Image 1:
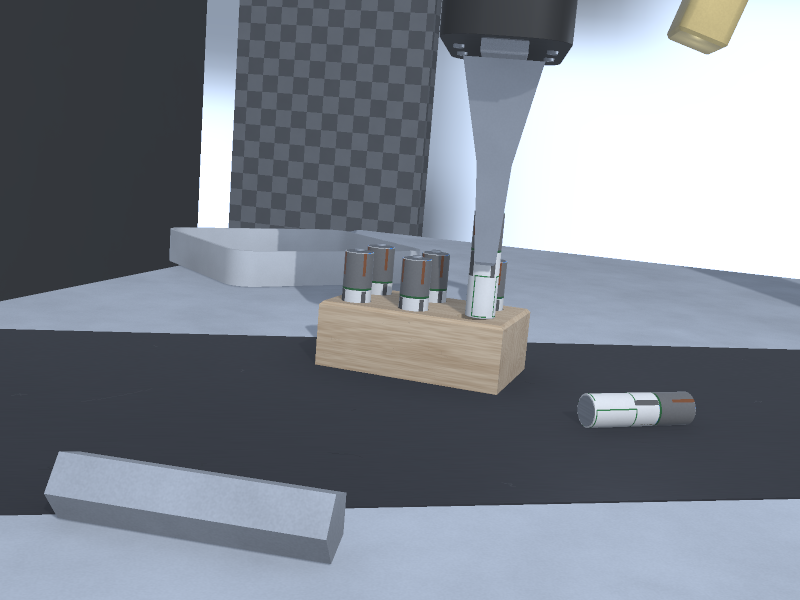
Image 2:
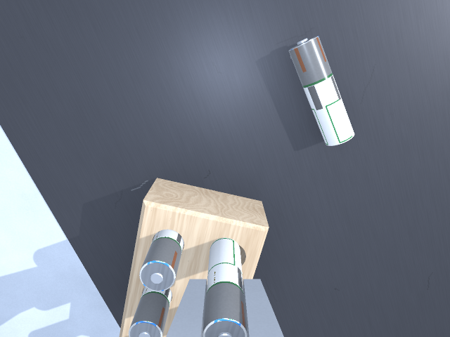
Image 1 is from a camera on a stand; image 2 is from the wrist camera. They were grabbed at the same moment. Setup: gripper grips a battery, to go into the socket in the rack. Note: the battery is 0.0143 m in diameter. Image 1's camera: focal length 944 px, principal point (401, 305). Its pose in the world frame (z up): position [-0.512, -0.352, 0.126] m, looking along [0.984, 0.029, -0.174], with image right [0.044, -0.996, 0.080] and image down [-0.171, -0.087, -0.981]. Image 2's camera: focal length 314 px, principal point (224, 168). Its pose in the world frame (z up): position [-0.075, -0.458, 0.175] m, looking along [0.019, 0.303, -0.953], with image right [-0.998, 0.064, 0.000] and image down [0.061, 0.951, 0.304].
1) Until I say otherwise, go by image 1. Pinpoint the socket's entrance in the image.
(472, 316)
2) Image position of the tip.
(479, 316)
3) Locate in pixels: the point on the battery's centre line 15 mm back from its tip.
(482, 285)
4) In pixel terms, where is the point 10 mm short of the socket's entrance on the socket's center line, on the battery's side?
(474, 296)
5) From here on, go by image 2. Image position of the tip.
(225, 250)
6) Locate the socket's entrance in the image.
(230, 256)
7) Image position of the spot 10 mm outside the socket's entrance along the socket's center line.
(230, 269)
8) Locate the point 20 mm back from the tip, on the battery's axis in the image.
(225, 277)
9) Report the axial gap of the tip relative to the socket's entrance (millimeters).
0
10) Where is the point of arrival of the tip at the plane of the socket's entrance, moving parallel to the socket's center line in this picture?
(225, 250)
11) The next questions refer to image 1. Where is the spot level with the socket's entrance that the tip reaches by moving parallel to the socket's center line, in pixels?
(479, 316)
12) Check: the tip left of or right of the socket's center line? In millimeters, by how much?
3 mm right
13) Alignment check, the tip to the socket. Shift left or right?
Left
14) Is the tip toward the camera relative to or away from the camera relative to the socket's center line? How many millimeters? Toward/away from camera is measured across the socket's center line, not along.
2 mm away
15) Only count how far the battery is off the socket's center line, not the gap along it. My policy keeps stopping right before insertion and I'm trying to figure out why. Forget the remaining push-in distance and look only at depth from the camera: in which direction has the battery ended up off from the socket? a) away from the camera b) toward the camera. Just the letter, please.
a
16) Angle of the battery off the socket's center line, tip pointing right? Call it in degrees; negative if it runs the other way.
0.0
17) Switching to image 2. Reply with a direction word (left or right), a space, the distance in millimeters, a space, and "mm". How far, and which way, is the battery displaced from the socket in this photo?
left 2 mm
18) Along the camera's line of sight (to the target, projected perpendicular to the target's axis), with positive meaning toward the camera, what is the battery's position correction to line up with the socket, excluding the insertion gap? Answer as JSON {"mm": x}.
{"mm": -3}
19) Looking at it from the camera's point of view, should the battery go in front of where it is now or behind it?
behind
